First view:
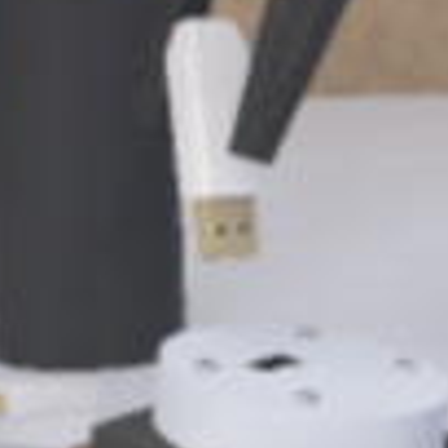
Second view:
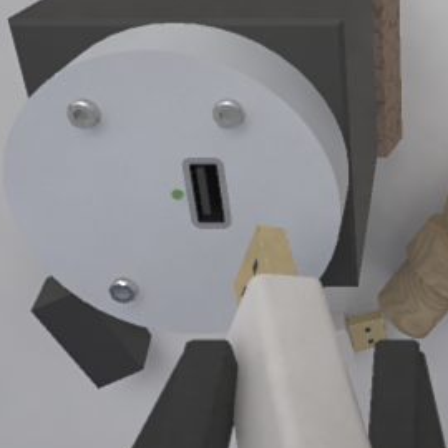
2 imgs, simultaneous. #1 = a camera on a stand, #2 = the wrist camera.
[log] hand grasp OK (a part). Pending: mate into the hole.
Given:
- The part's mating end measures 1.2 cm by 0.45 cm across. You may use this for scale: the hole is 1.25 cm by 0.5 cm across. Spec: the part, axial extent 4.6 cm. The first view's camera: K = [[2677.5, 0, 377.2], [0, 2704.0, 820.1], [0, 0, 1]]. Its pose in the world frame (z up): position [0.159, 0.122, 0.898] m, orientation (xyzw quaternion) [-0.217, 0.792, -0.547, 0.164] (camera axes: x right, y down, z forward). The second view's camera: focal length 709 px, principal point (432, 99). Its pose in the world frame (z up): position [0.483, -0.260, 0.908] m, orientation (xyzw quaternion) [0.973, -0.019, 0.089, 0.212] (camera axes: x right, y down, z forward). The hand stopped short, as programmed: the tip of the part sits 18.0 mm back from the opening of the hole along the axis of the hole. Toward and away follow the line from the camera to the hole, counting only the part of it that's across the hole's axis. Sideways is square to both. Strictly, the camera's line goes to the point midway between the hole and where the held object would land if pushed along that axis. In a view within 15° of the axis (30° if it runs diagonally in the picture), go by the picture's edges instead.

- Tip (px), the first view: (230, 259)
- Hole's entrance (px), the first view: (274, 363)
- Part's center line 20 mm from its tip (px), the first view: (219, 157)
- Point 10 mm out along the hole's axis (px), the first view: (279, 314)
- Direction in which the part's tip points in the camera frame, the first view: [0.10, 0.98, 0.16]
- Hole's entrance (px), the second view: (207, 193)
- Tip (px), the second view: (258, 255)
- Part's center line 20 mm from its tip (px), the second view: (281, 357)
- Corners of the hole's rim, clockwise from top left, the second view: (188, 163), (216, 163), (225, 223), (198, 223)
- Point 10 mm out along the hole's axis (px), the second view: (189, 226)
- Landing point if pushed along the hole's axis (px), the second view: (281, 193)
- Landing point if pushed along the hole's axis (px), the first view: (220, 346)
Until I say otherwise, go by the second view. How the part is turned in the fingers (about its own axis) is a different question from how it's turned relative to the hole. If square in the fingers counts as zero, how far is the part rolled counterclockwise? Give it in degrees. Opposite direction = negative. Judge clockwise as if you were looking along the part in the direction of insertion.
-25
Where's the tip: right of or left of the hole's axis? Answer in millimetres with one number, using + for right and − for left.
11.8
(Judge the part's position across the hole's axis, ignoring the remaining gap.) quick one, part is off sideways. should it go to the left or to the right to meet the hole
to the left
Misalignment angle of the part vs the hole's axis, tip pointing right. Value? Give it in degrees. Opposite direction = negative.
-21
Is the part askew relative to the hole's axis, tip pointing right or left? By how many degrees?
21 degrees left
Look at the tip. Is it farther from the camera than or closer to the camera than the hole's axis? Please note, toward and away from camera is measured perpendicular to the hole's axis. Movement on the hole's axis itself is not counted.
Closer
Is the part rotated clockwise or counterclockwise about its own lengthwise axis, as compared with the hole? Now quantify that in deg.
24 degrees clockwise
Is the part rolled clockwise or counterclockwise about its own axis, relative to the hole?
Clockwise
